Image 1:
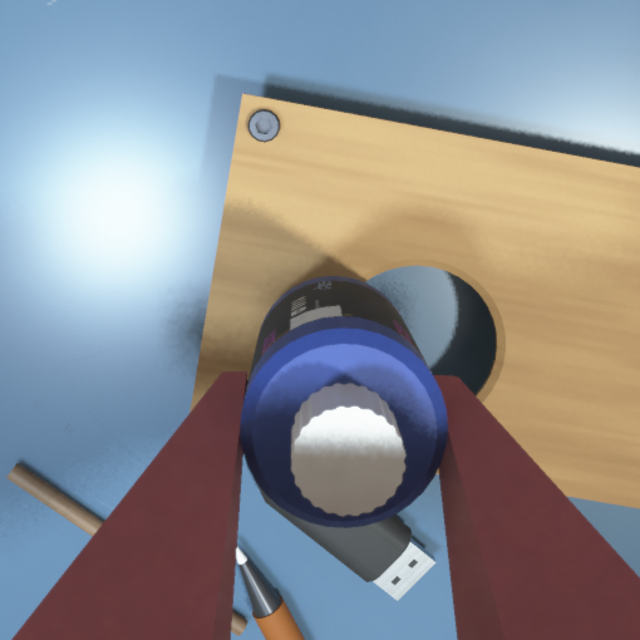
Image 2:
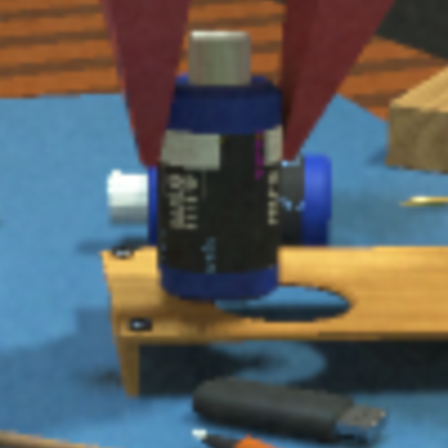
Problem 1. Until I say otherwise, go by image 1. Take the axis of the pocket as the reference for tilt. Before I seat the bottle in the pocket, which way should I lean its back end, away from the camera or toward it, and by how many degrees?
Away from the camera, by 4.1 degrees.
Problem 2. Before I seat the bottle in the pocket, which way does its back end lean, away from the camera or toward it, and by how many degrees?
Toward the camera, by 4.1 degrees.
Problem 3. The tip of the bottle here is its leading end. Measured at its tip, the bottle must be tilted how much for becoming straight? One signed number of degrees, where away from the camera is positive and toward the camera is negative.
-4.1°
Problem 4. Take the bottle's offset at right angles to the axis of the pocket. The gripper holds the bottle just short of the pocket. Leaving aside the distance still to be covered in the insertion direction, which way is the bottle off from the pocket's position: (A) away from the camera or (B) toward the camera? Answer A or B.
B
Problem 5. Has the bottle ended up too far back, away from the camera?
No
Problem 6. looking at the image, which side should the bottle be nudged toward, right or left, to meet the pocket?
right
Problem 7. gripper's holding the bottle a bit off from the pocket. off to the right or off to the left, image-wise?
to the left
